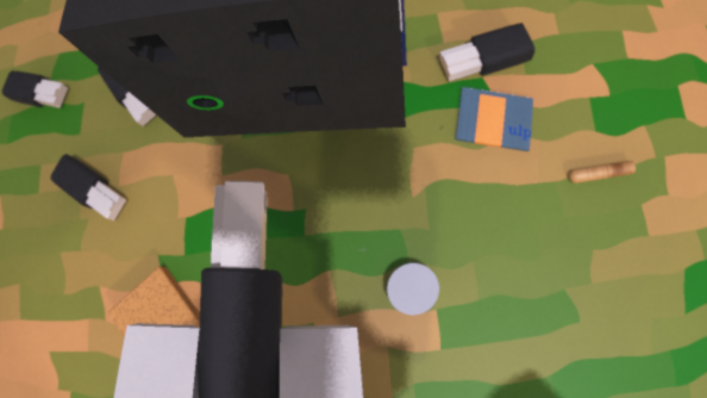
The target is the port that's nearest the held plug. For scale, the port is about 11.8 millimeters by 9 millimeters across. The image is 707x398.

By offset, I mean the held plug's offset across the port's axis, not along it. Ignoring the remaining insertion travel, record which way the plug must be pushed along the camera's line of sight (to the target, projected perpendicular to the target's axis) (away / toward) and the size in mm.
Toward, 1.5 mm
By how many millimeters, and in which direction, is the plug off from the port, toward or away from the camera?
1.5 mm away from the camera
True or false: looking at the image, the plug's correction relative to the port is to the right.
True
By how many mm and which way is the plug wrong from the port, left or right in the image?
4.1 mm left
